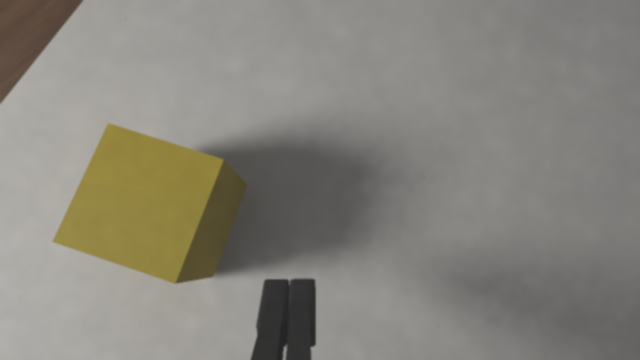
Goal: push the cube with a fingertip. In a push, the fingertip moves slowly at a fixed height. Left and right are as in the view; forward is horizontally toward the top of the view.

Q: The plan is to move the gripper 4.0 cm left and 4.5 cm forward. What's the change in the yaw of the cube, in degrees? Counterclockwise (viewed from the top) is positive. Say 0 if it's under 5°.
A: 27

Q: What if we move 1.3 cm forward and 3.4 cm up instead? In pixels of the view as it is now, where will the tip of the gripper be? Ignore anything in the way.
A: (281, 251)
